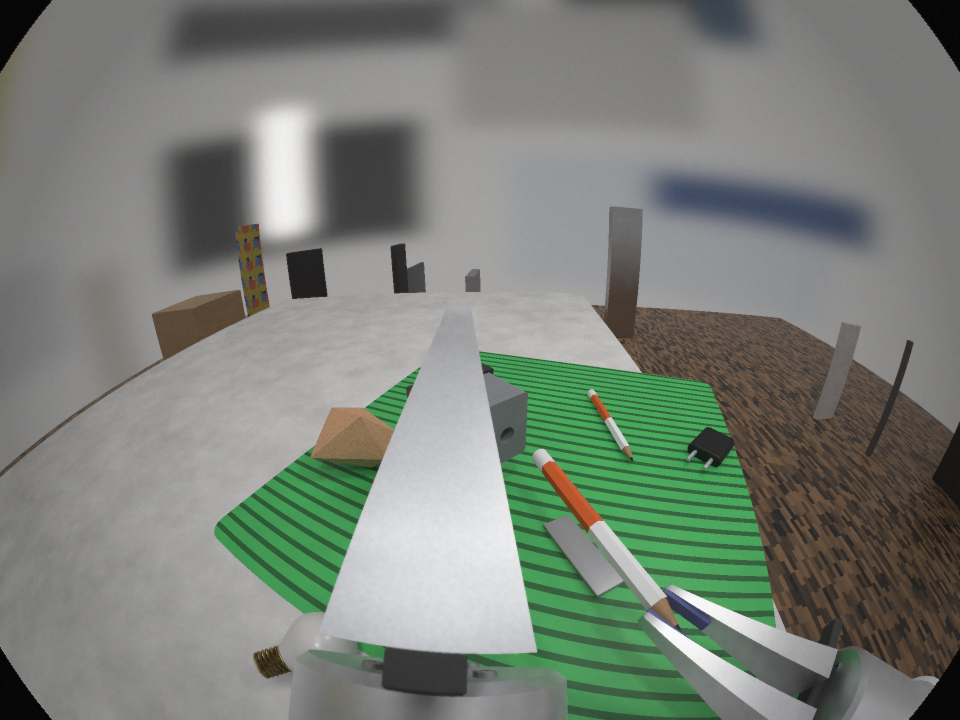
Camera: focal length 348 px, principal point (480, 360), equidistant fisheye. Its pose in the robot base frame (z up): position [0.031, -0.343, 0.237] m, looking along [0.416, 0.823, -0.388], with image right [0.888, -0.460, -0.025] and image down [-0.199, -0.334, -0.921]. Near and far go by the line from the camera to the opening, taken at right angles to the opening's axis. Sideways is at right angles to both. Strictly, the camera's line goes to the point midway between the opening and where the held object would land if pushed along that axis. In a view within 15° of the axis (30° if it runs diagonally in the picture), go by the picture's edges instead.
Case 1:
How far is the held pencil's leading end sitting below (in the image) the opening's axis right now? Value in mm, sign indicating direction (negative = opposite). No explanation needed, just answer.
-0.9

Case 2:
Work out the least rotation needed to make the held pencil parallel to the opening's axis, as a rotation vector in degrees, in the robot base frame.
[0, 0, 18]

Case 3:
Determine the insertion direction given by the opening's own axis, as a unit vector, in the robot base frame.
[-0.15, 0.99, 0.00]

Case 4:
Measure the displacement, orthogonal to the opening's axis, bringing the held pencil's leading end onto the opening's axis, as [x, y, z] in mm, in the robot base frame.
[-1.1, -0.2, -0.1]

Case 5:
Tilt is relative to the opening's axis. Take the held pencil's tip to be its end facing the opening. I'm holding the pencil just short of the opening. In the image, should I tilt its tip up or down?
Down

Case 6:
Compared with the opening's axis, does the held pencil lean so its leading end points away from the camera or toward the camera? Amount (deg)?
Away, 12.9°

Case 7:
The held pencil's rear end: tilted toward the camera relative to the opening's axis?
Yes
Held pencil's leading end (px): (538, 454)
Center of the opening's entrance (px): (507, 435)
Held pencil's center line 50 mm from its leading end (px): (580, 507)
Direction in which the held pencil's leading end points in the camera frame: [-0.31, -0.35, 0.88]
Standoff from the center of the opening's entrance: 29.0 mm
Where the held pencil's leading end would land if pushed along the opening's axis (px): (508, 434)
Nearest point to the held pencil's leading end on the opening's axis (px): (537, 455)
